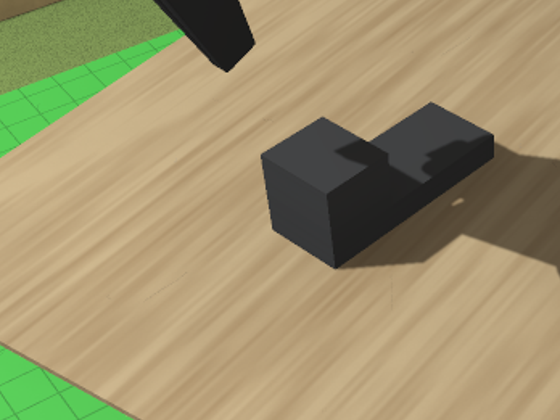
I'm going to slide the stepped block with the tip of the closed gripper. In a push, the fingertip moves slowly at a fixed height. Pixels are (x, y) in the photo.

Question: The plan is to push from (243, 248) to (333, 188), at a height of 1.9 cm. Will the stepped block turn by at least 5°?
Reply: No.
